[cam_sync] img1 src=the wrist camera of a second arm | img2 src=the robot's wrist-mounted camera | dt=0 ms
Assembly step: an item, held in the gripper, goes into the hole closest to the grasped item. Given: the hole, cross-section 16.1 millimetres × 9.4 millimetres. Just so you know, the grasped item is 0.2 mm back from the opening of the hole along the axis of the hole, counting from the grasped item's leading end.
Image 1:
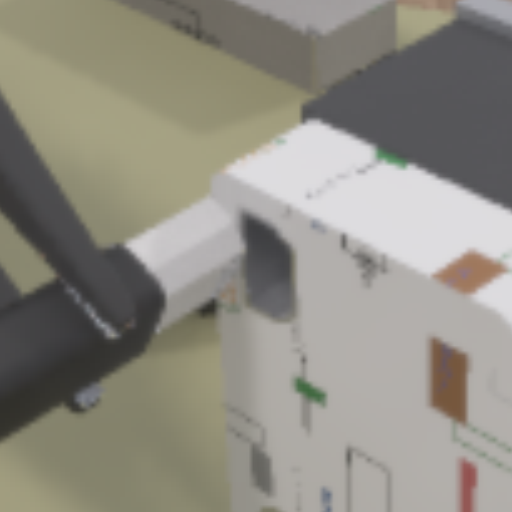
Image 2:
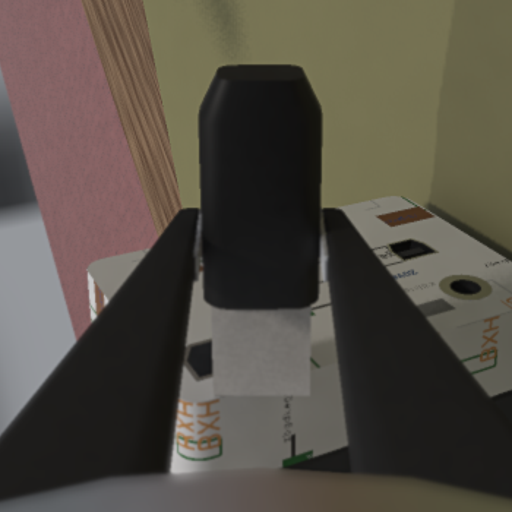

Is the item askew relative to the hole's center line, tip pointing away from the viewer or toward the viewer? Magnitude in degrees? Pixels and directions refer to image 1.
0°
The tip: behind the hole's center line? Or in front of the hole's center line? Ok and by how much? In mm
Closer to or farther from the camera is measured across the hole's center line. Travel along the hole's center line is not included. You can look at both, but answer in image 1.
Behind, 8.0 mm
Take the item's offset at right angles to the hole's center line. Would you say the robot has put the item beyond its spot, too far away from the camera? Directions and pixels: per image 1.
Yes
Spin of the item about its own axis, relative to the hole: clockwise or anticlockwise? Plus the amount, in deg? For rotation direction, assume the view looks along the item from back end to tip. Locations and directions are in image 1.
Clockwise, 27°
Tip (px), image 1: x=216, y=247
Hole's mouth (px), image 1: x=268, y=270
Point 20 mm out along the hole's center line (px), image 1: x=165, y=334
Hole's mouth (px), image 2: x=231, y=352
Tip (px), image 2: x=261, y=380
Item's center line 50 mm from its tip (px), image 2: x=260, y=93
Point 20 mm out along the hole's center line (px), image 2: x=229, y=249
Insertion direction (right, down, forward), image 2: [0.00, 0.93, 0.35]
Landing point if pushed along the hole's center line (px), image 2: x=261, y=381
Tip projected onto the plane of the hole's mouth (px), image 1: x=217, y=246
